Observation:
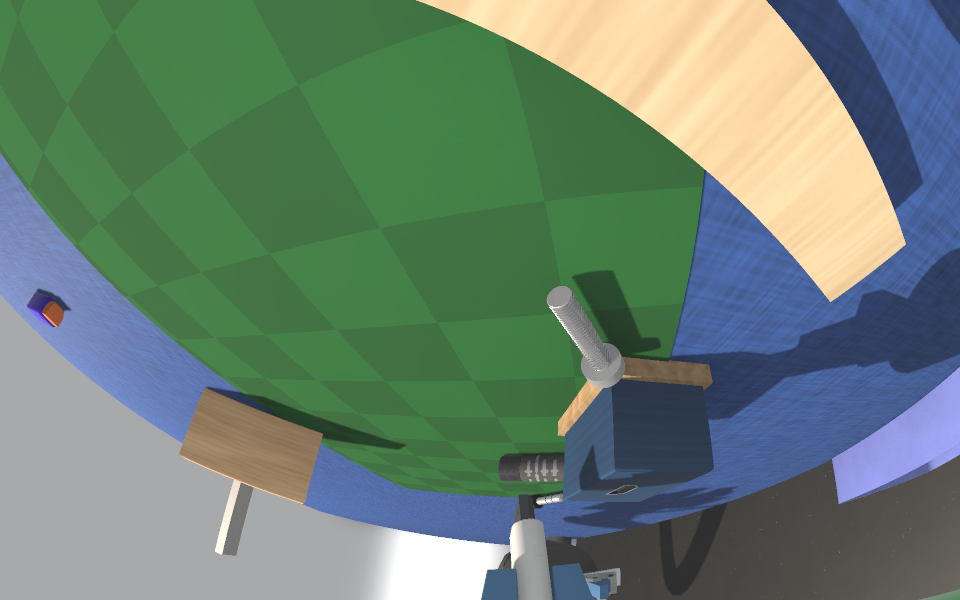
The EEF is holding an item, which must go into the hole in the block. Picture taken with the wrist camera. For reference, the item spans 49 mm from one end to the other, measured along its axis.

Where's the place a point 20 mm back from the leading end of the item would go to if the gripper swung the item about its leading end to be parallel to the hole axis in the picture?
[517, 567]
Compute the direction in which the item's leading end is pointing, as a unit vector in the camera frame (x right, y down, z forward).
[0.00, -0.52, 0.86]
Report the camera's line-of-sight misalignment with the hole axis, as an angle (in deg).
80
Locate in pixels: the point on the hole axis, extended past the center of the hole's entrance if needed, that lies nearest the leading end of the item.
[623, 507]
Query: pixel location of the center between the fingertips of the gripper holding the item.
[531, 574]
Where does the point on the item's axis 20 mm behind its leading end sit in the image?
[529, 563]
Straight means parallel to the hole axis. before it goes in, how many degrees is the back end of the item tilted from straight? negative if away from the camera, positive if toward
+20°
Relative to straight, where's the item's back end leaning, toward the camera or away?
It's leaning toward the camera.
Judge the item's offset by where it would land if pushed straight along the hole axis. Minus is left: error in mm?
-32 mm
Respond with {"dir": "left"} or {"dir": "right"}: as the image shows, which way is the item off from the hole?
{"dir": "left"}
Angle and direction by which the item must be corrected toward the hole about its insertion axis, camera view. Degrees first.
4° clockwise
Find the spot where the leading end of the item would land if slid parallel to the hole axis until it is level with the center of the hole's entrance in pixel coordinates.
[524, 487]
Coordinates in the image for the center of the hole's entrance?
[623, 490]
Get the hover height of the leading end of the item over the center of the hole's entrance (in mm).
6
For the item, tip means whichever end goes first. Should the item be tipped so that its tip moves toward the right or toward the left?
Its tip should move toward the right.
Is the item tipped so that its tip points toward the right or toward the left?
Its tip points toward the left.
